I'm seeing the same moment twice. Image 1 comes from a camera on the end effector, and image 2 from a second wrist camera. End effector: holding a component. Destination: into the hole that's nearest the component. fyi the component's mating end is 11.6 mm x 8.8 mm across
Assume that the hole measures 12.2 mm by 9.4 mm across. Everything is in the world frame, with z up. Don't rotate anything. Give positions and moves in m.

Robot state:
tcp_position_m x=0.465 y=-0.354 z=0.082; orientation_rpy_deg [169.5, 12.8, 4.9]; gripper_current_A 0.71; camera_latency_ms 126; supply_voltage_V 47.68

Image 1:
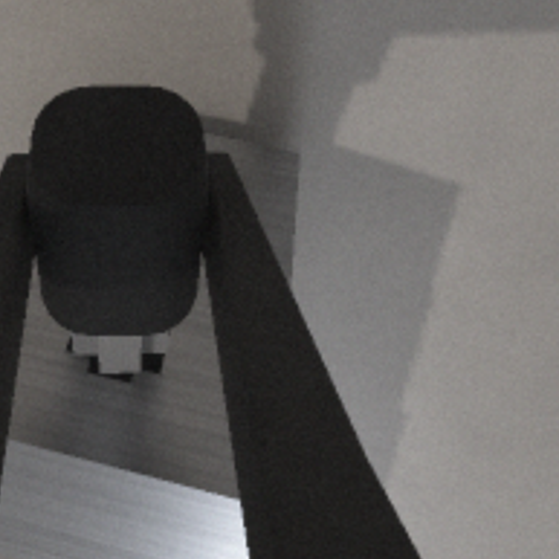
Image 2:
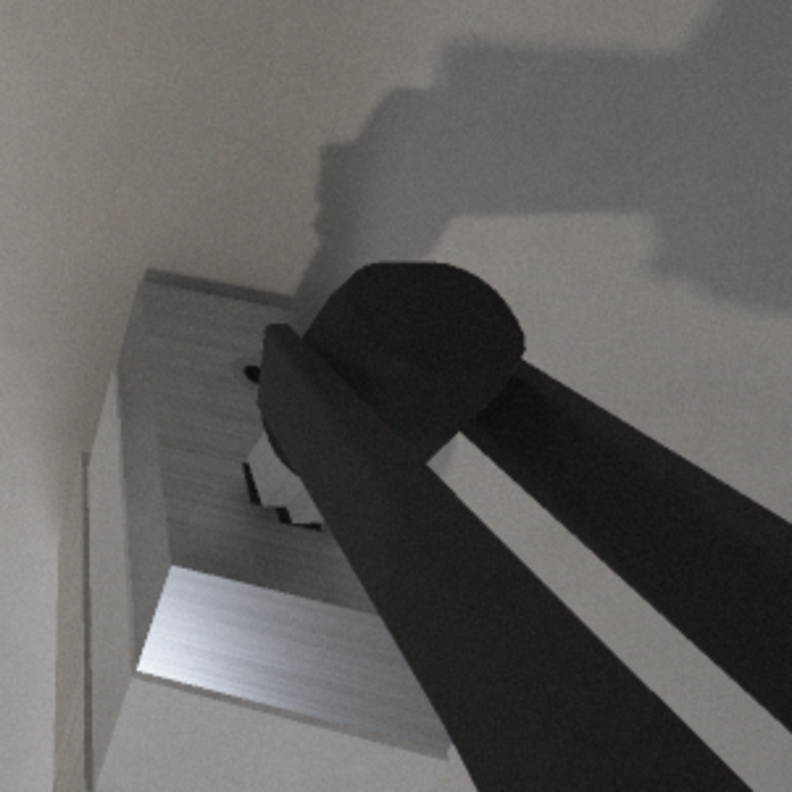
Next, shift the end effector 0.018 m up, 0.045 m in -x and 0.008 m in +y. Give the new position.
x=0.420 y=-0.346 z=0.100
